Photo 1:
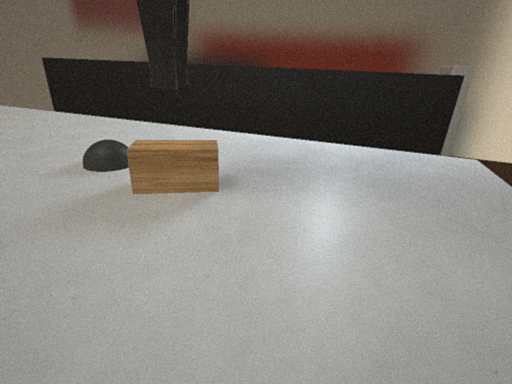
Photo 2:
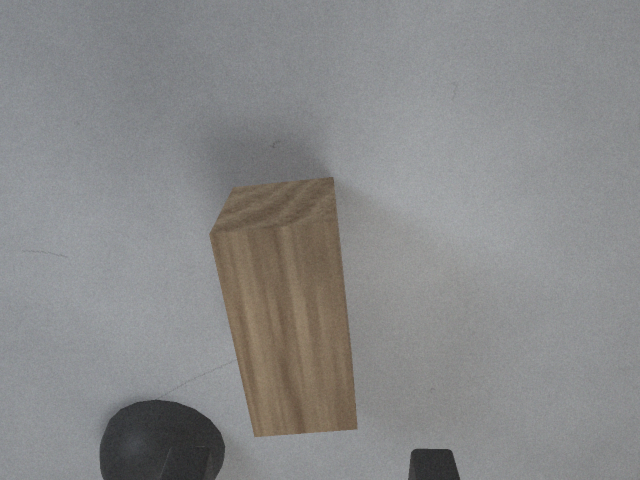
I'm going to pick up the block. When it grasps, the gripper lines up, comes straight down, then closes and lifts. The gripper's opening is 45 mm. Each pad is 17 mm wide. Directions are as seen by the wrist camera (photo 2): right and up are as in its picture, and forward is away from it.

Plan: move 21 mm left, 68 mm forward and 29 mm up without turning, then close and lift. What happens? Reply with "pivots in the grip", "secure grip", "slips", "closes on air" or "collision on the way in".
collision on the way in
